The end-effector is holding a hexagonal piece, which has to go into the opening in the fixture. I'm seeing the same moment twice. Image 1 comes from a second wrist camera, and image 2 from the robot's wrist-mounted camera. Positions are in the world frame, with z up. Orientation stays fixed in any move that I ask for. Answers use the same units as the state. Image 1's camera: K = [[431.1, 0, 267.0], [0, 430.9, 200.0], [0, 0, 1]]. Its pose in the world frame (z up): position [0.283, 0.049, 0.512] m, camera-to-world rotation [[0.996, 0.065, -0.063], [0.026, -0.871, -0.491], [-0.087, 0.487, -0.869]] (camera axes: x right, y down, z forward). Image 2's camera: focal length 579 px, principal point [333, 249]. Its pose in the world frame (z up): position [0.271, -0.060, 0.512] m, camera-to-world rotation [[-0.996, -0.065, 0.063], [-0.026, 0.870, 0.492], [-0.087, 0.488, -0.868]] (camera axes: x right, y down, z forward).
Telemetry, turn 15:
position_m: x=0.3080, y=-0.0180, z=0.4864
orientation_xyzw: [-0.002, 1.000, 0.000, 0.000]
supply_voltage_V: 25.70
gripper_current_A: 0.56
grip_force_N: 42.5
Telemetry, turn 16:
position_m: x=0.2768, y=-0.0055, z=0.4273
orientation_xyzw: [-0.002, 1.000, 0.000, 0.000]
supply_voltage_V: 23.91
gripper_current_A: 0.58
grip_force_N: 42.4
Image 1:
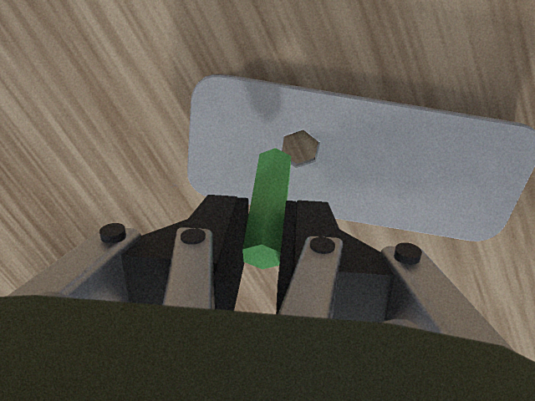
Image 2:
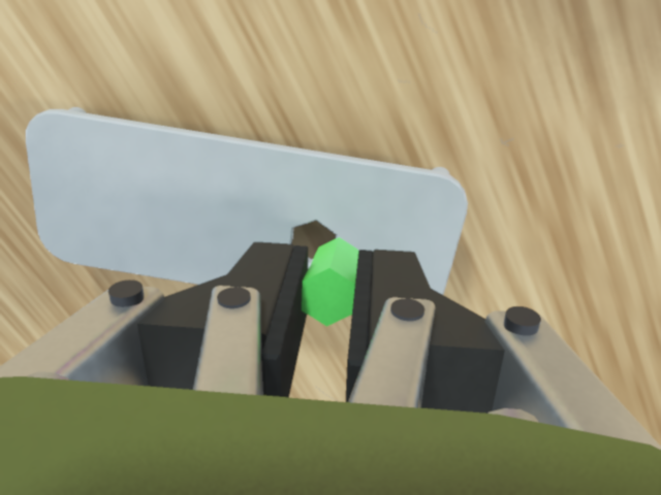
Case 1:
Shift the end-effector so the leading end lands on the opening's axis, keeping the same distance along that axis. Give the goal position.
x=0.2830, y=-0.0047, z=0.4273

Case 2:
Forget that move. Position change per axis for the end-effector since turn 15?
x=-0.0312, y=0.0125, z=-0.0591

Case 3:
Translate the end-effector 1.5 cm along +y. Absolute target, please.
x=0.2768, y=0.0095, z=0.4273
